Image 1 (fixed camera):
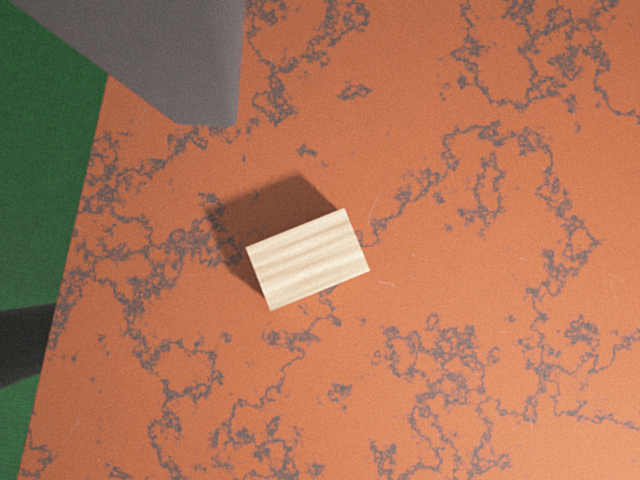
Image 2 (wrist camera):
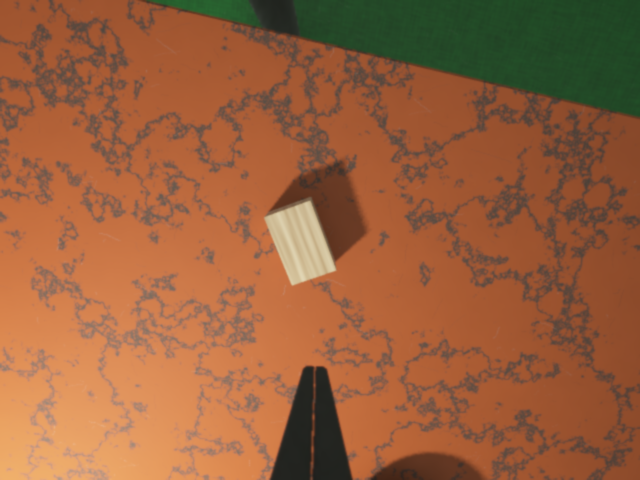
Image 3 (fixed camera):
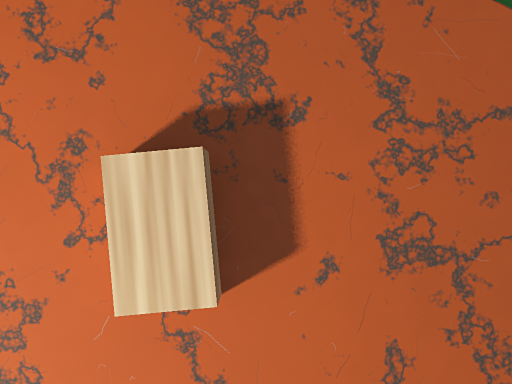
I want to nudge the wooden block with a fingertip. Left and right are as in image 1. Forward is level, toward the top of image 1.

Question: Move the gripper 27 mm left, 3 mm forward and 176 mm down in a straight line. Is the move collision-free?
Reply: Yes.
